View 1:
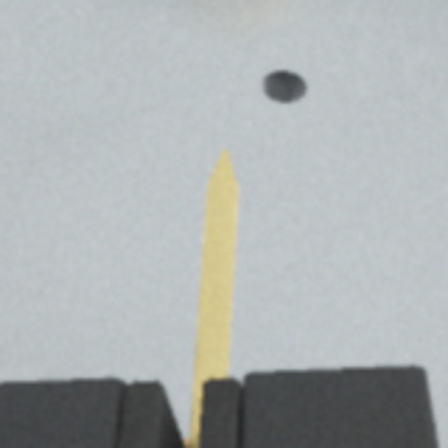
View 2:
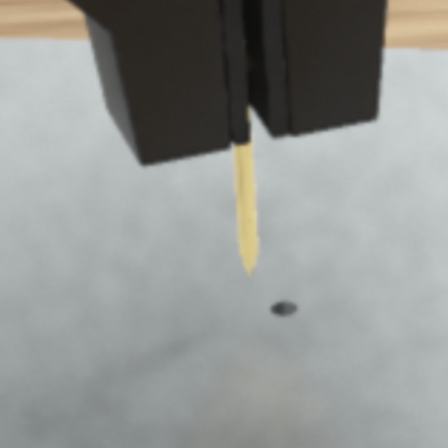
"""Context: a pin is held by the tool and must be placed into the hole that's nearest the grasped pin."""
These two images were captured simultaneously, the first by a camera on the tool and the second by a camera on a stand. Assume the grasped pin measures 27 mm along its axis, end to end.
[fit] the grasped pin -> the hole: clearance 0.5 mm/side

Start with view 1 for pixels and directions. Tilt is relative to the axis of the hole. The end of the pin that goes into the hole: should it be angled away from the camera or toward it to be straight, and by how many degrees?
Away from the camera, 2°
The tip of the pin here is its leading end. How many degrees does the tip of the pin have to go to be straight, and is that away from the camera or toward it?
2°, away from the camera
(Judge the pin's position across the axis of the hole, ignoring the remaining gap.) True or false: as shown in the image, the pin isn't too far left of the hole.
False
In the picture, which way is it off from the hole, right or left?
left
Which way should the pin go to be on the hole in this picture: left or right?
right
